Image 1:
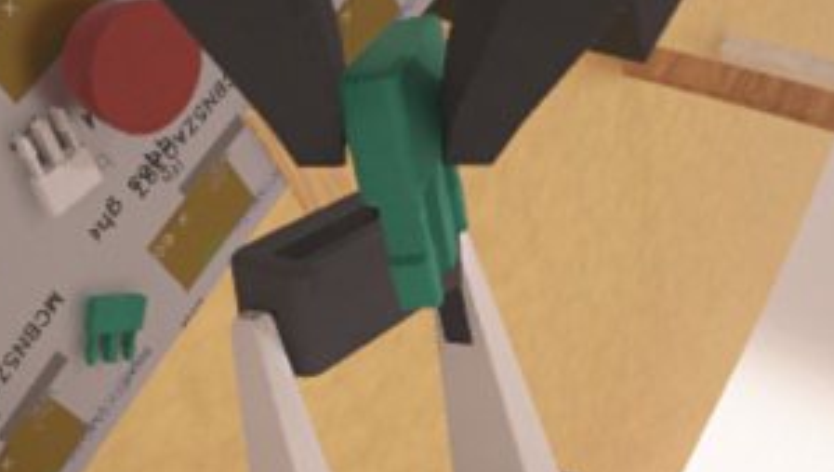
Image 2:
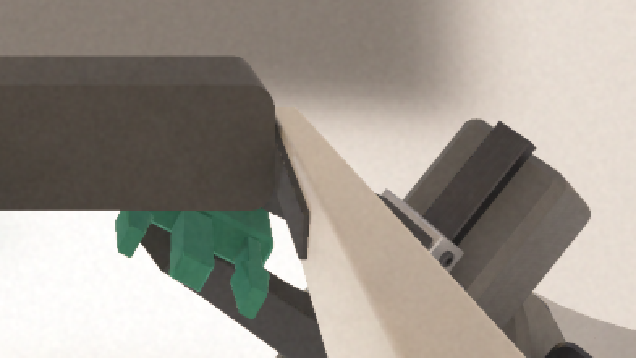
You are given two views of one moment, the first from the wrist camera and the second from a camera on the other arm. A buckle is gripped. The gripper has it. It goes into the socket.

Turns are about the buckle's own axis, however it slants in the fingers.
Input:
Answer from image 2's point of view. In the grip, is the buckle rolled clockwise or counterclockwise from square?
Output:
counterclockwise
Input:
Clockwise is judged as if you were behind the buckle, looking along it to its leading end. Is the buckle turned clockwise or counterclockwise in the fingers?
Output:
clockwise
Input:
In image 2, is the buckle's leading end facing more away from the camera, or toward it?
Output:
toward
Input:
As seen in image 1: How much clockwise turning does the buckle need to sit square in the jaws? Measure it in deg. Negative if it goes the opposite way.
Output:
-13
